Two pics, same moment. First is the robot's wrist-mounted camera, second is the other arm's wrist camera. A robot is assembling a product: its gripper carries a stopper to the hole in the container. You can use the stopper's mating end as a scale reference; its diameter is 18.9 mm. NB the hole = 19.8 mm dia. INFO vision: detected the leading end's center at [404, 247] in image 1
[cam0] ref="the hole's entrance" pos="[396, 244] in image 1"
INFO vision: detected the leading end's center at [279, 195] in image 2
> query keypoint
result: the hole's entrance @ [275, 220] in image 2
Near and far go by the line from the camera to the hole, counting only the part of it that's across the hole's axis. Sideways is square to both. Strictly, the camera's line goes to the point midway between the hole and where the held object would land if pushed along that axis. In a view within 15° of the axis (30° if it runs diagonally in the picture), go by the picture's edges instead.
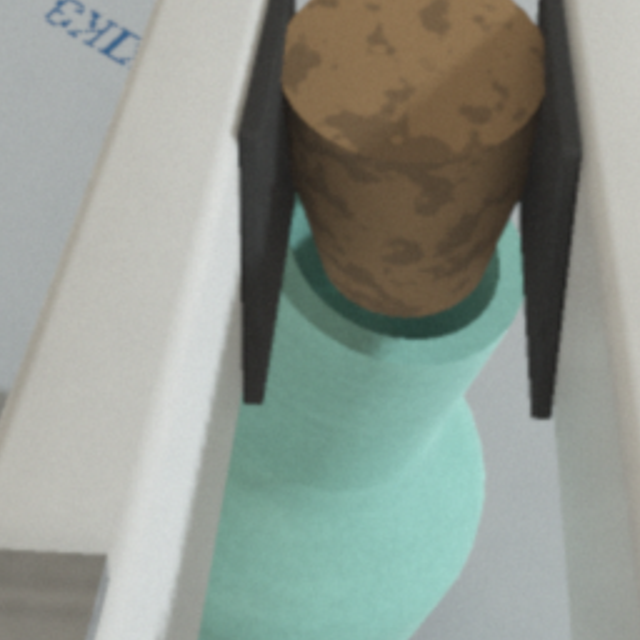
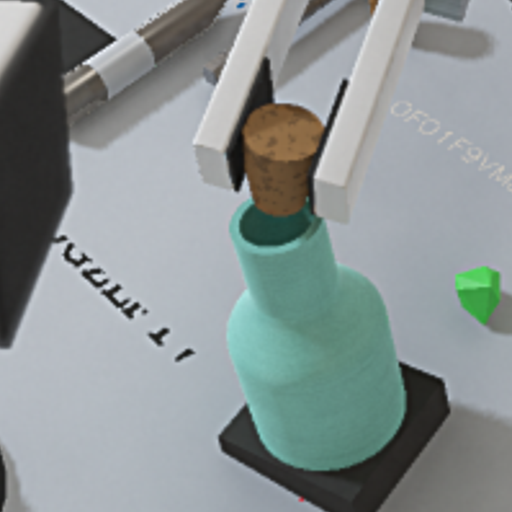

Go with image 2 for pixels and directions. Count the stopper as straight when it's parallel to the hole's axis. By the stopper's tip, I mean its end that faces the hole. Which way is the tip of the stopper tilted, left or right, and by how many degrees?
Left, 13 degrees

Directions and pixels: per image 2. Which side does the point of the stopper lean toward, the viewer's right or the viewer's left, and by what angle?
The viewer's left, 13°

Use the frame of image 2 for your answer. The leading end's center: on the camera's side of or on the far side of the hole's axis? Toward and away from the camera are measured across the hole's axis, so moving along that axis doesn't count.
Far side

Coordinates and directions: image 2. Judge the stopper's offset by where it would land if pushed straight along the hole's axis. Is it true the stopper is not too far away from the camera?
No

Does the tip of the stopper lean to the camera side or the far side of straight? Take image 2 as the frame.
It leans to the far side, by 9°.

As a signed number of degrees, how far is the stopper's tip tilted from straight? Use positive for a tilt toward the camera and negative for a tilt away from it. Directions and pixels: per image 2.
-9°
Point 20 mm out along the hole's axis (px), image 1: [471, 104]
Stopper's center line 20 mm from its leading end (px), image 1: [412, 87]
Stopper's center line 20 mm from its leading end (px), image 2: [283, 140]
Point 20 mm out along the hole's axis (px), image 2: [259, 161]
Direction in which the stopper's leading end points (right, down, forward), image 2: [-0.09, 0.65, 0.75]
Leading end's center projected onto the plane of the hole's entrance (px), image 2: [283, 209]
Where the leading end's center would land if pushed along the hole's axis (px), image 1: [387, 280]
